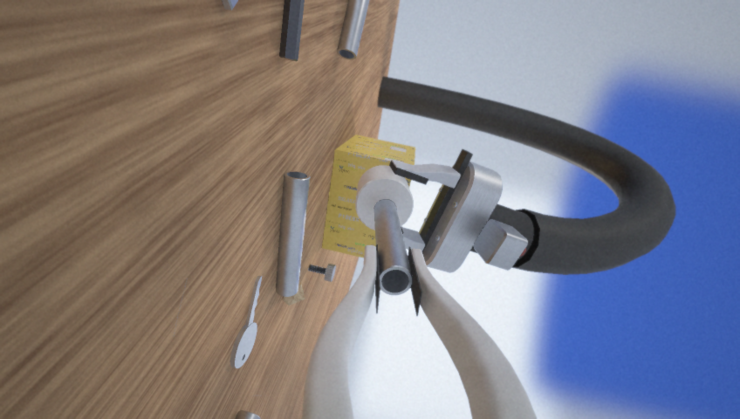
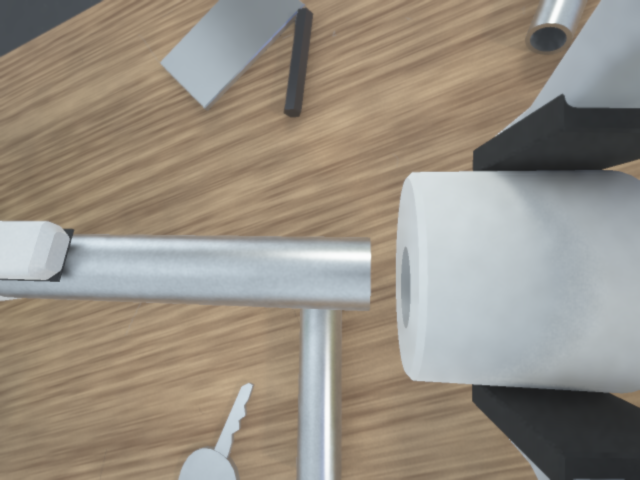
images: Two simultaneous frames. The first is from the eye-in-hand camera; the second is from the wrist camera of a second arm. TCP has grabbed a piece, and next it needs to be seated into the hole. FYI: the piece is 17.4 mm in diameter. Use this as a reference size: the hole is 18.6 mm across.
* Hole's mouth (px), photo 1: [385, 209]
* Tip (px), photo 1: [385, 209]
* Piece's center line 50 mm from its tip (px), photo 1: [389, 239]
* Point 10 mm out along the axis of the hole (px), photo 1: [385, 214]
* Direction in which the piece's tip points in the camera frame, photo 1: [0.00, -0.37, 0.93]
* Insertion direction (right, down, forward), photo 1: [0.00, -0.37, 0.93]
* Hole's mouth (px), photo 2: [405, 286]
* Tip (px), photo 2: [369, 273]
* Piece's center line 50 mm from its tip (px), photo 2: [172, 268]
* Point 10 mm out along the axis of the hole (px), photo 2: [361, 285]
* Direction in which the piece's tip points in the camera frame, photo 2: [0.99, 0.01, -0.12]
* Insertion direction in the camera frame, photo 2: [0.99, 0.01, -0.13]
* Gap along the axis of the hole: 8 mm
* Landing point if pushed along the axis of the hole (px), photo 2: [404, 274]
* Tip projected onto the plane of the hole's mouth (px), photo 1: [384, 206]

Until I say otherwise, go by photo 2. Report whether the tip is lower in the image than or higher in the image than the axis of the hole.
Higher

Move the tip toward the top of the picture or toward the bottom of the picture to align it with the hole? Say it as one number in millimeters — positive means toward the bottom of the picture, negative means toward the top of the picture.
3

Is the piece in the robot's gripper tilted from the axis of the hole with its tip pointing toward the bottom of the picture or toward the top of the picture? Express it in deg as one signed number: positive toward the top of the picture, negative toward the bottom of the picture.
0

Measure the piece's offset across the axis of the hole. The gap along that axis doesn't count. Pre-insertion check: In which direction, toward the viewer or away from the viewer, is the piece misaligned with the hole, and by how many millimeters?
Away from the viewer, 1 mm
